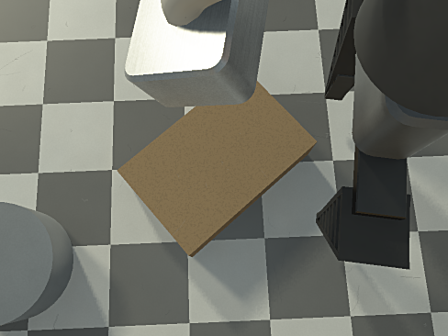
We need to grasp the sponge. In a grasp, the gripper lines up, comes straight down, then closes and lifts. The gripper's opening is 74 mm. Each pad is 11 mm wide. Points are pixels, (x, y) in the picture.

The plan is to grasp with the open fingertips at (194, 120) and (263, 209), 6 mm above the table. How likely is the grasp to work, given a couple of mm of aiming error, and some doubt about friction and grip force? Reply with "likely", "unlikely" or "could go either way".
could go either way
